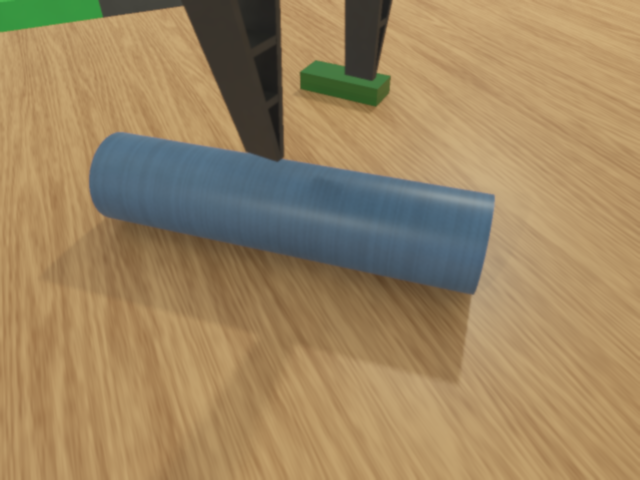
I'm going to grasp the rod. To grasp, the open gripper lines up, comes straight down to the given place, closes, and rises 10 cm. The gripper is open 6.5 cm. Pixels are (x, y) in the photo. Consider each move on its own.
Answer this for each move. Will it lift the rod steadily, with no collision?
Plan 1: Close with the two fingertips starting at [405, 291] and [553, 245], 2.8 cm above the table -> No
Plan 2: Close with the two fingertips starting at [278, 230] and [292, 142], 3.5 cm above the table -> No
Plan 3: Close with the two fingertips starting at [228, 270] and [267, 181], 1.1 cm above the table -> Yes
